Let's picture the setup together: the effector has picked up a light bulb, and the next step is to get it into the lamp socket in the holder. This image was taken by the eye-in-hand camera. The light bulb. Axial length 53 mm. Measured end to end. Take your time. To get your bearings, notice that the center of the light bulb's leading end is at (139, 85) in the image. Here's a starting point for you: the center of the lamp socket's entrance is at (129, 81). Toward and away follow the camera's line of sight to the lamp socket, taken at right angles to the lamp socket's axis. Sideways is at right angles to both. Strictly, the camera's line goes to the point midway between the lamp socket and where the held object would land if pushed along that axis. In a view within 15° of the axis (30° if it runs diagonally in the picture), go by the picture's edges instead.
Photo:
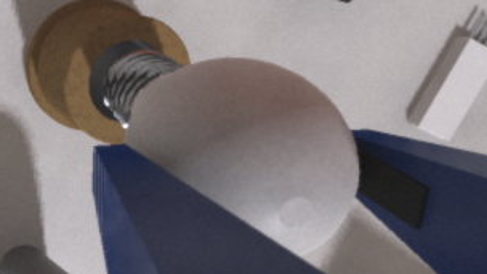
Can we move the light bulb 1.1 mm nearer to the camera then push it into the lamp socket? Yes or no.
No. Tilt the light bulb's back end 7° toward the top of the picture and 2° further from the camera, pivoting on its leading end. Then make that move, and guide it straight in.
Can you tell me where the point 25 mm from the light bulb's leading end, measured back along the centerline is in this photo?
(195, 131)
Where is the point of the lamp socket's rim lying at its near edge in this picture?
(93, 65)
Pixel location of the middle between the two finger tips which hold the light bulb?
(223, 155)
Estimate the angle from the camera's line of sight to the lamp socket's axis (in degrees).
29
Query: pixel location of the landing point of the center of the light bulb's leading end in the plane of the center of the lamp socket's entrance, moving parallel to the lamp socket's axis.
(133, 83)
